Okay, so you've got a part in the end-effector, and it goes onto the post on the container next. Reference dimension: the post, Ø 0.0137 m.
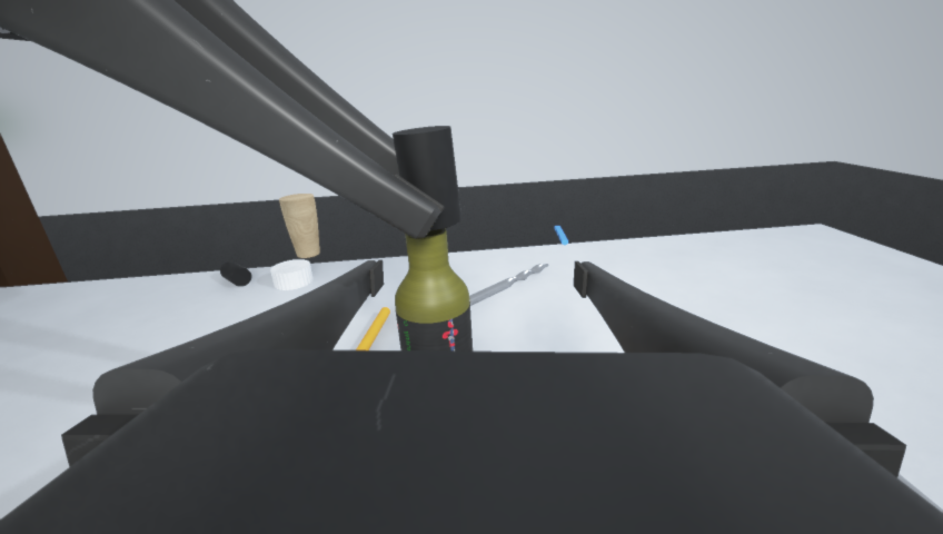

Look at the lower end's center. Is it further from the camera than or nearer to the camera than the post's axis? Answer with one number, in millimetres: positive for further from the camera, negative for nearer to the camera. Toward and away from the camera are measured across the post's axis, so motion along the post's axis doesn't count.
-1.5
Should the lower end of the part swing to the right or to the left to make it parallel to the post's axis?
Left
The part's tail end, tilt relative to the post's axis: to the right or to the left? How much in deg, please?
3 deg left
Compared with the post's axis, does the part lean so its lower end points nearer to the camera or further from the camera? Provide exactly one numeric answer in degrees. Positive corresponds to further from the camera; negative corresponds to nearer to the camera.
+1
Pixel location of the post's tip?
[425, 231]
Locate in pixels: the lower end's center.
[435, 222]
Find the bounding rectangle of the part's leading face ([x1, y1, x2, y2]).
[408, 213, 461, 231]
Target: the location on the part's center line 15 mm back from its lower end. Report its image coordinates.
[428, 176]
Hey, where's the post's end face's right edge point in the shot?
[446, 229]
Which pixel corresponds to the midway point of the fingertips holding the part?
[441, 214]
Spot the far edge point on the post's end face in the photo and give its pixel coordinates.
[425, 225]
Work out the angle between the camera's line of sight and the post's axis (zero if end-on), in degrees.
73
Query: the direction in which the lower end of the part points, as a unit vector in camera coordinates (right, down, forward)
[0.10, 0.91, 0.40]
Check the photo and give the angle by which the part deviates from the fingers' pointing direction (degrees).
51
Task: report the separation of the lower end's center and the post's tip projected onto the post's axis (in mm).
3.4
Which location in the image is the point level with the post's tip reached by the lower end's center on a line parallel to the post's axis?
[435, 232]
